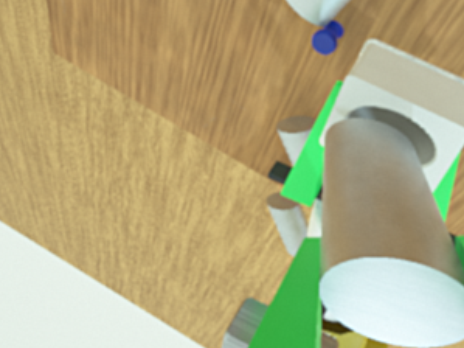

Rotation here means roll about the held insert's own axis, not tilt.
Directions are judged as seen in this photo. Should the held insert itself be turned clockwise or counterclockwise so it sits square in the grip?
counterclockwise
